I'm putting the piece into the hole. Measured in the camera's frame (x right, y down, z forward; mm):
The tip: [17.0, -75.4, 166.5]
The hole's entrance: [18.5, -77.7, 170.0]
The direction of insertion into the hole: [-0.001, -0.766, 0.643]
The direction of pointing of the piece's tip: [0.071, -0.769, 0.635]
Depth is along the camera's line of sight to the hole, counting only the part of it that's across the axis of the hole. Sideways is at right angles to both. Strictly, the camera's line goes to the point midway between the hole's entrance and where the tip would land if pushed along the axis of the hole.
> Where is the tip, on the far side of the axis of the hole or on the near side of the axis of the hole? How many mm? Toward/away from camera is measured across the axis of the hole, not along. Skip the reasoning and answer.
near side, 1.5 mm
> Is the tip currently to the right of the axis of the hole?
no
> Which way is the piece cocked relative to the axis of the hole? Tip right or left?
right
